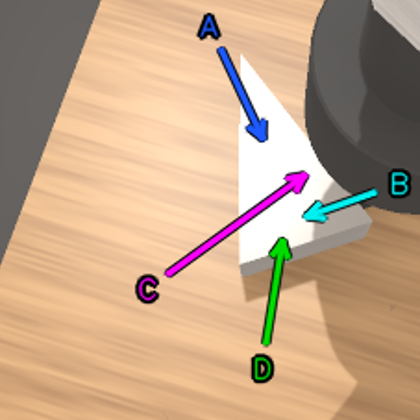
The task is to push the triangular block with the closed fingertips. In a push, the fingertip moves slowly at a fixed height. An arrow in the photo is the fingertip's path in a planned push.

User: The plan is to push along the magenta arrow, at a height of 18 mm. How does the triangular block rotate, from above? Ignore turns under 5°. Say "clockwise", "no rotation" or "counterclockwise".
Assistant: counterclockwise
